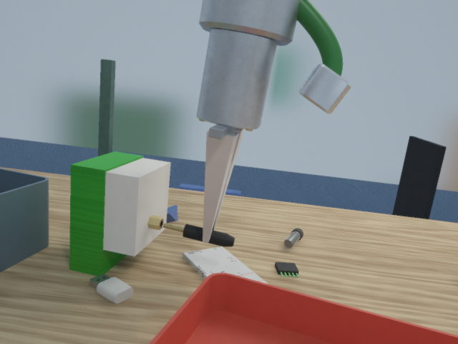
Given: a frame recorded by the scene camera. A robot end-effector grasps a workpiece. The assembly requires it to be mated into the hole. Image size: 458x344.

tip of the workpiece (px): (163, 225)
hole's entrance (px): (161, 223)
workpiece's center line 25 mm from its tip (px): (193, 232)
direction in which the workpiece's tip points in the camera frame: [-0.97, -0.21, 0.11]
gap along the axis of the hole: 2 mm
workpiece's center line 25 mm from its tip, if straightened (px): (192, 230)

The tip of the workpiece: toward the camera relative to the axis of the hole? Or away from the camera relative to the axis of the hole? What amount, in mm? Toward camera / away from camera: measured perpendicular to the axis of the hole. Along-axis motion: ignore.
Hard to tell from this view: probably between 5 mm toward and 5 mm away. A closer look or another angle would help.

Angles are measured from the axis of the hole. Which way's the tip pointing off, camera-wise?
Toward the camera.
